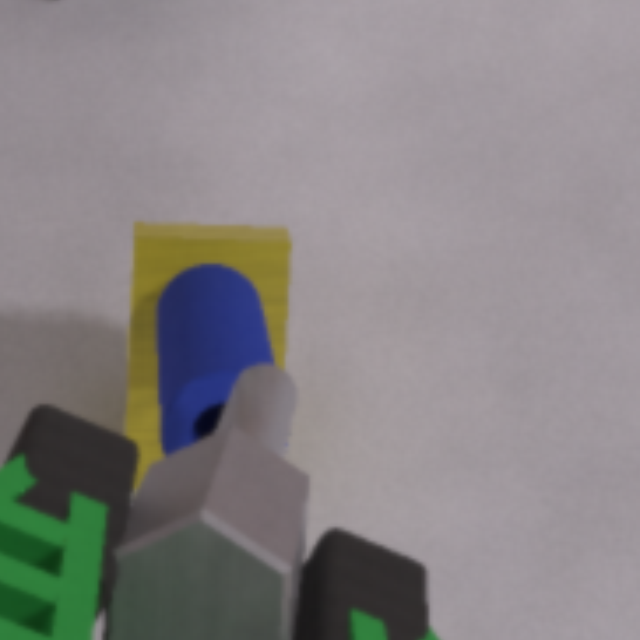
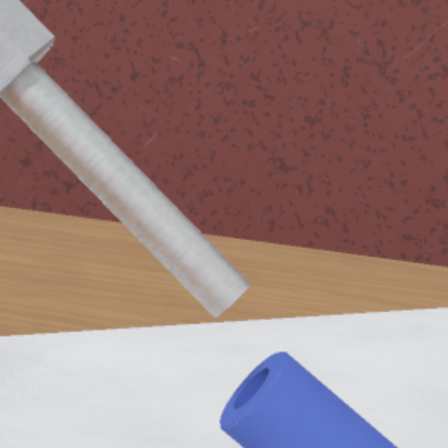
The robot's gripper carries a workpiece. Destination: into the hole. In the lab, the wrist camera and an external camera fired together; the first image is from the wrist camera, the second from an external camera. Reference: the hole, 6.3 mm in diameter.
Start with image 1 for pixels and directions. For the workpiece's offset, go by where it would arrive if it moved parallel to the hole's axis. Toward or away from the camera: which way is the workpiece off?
Toward the camera
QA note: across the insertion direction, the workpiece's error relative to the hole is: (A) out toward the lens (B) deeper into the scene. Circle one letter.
A
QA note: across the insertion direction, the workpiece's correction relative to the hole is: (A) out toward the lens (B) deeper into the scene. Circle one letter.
B
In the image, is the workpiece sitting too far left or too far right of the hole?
Right
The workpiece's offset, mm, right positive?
4.1 mm
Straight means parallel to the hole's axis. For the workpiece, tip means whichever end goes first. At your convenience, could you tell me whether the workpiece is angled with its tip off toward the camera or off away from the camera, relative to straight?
Away
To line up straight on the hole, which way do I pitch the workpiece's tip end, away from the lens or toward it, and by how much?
Toward the lens, 6°
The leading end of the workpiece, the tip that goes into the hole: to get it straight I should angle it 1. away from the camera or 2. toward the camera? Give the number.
2
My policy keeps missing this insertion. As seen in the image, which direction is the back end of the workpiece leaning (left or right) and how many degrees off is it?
Left, 7 degrees
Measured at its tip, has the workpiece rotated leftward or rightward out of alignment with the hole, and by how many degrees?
Rightward, 7°
